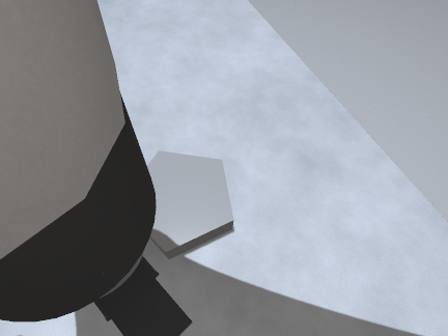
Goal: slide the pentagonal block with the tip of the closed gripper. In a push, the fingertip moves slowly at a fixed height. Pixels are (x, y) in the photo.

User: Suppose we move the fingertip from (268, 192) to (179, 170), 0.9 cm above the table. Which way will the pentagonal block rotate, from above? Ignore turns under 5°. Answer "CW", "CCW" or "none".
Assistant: CCW
